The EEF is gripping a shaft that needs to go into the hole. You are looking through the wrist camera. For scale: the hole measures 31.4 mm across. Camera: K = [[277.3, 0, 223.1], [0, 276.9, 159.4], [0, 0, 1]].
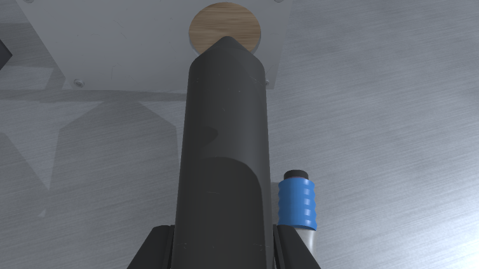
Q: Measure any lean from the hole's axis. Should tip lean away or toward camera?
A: away

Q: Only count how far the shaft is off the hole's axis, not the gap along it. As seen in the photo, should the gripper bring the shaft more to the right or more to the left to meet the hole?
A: It should bring it more to the left.

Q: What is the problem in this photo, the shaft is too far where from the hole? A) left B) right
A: B

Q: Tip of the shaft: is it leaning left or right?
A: Right.

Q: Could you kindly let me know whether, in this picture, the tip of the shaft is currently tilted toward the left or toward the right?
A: The tip is tilted toward the right.

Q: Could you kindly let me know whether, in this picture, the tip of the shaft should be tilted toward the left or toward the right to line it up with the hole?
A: The tip should be tilted toward the left.

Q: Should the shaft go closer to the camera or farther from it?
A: Closer

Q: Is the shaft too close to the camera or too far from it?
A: Too far

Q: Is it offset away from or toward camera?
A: Away
